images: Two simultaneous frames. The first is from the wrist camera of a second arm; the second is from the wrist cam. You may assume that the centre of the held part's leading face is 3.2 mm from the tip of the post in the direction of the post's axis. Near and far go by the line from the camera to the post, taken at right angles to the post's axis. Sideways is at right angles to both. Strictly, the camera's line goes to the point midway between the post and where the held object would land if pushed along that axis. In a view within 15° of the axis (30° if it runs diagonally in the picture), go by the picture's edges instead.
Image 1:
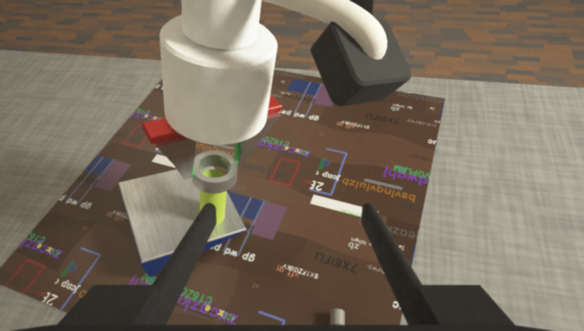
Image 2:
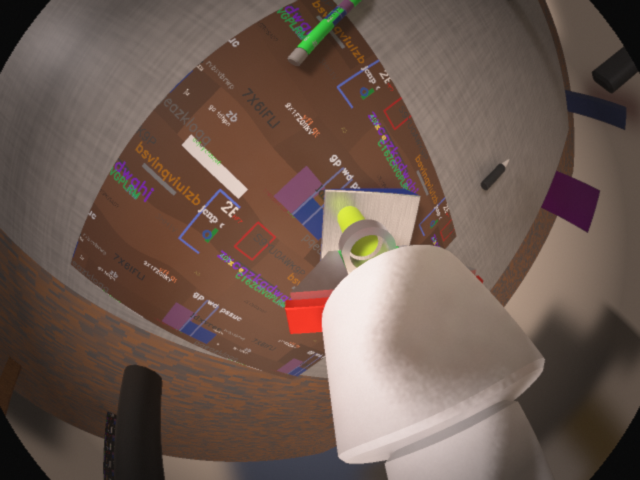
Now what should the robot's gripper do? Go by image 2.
It's lined up and straight, so push it straight on.
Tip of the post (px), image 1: [213, 178]
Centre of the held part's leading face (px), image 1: [214, 177]
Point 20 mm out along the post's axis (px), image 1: [214, 161]
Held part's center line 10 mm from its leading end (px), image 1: [214, 168]
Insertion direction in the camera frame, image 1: [-0.16, 0.71, 0.68]
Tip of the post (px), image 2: [363, 243]
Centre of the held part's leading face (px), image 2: [364, 243]
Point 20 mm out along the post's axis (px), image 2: [371, 258]
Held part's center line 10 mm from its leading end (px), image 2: [368, 251]
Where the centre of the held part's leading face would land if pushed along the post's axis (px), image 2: [363, 241]
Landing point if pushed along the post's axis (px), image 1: [214, 179]
